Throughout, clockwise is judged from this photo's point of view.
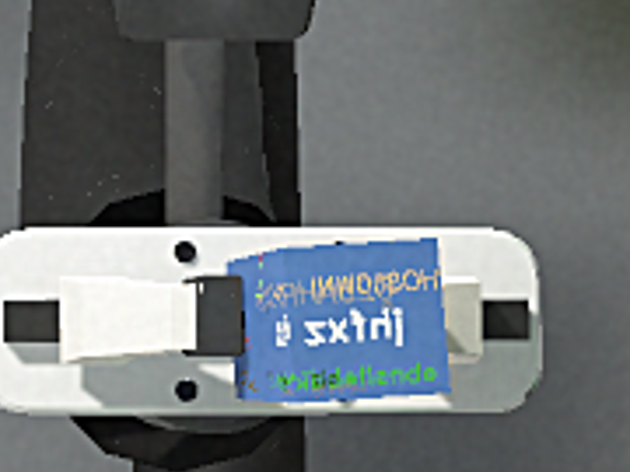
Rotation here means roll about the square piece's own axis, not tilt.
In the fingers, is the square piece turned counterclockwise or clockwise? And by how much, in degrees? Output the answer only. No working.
4° counterclockwise
